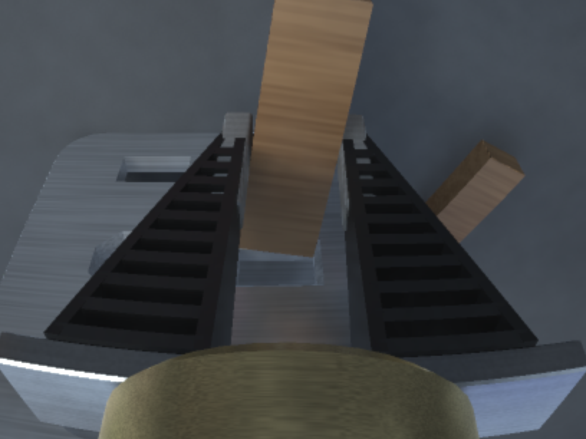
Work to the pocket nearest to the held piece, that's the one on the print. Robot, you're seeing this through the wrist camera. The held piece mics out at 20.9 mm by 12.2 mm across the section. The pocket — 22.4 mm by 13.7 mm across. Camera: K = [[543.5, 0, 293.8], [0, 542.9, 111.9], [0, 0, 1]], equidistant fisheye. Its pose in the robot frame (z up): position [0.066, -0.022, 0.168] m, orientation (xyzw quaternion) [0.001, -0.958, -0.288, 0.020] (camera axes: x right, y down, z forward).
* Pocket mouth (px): (276, 262)
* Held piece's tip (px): (276, 239)
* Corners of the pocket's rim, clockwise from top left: (237, 245), (313, 244), (316, 279), (236, 281)
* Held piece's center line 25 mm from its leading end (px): (290, 166)
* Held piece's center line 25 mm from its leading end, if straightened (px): (275, 172)
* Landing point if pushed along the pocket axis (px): (276, 254)
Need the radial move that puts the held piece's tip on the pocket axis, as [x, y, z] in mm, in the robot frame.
[0.1, 0.0, 3.1]
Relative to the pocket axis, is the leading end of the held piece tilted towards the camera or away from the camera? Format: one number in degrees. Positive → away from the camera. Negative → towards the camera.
-6.8
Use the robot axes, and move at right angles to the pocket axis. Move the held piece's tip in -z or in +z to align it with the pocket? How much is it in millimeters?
3.1 mm +z
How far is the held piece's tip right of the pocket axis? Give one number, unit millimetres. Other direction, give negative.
0.1
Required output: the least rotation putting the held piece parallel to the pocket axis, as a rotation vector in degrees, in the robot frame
[-7, 0, 9]
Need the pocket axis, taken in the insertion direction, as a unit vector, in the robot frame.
[0.00, 1.00, 0.00]
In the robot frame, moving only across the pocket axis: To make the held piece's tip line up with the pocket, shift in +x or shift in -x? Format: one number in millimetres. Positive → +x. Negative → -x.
0.1
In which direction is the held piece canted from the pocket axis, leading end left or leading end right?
Left
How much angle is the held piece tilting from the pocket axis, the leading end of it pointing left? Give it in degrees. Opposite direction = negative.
9.0
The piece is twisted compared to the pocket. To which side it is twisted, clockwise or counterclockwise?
Clockwise
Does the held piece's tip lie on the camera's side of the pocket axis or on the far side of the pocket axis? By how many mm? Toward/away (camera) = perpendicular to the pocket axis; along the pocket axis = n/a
3.1 mm to the far side
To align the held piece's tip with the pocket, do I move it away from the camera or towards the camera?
Towards
